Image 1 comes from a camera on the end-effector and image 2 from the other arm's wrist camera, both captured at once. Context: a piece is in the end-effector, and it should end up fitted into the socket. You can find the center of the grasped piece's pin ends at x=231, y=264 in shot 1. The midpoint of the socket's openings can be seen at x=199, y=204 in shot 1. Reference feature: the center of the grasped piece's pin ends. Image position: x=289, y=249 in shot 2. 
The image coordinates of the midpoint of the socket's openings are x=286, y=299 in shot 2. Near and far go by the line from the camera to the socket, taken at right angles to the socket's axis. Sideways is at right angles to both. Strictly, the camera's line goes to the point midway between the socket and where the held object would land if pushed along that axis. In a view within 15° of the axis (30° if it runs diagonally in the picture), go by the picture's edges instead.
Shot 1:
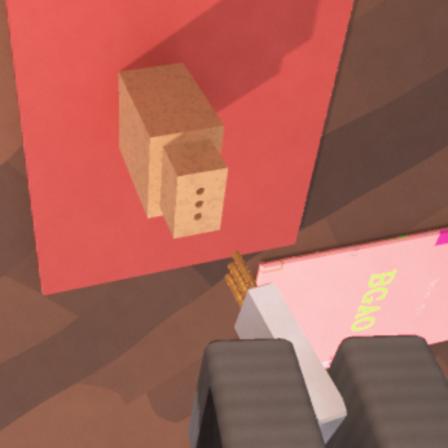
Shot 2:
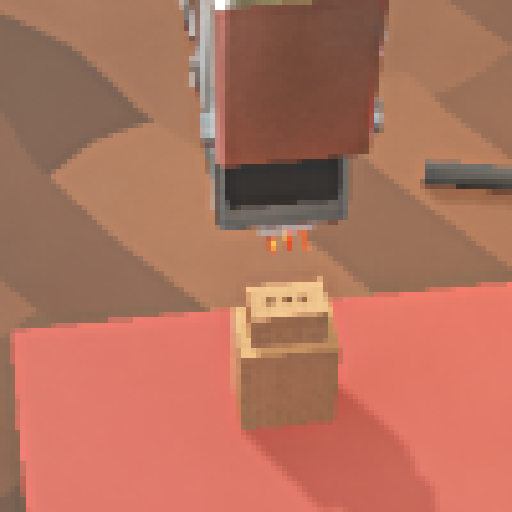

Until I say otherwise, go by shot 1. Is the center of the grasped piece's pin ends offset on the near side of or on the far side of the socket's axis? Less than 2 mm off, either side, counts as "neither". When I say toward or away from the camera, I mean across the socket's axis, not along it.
neither
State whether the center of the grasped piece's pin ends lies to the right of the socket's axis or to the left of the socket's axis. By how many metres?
0.000 m
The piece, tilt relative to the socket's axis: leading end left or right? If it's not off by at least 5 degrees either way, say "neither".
neither
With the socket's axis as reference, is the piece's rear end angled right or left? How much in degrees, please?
1 degree right
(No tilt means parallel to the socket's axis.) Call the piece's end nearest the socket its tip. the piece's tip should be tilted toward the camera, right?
no
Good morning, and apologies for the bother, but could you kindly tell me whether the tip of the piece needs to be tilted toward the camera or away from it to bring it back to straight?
Away
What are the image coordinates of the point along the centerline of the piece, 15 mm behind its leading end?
x=291, y=375
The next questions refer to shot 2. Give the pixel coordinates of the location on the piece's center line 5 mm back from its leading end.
x=286, y=228
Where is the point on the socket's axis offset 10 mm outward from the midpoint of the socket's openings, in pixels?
x=288, y=255
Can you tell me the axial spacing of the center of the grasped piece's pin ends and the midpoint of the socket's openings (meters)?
0.011
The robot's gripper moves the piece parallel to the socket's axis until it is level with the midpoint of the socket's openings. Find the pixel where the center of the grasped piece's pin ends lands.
x=287, y=300
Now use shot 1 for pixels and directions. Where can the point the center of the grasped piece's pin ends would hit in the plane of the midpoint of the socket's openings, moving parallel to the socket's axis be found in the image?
x=200, y=203
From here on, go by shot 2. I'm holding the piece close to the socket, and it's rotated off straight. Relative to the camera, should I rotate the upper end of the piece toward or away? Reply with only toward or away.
away
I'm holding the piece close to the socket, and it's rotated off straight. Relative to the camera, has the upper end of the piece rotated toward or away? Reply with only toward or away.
toward
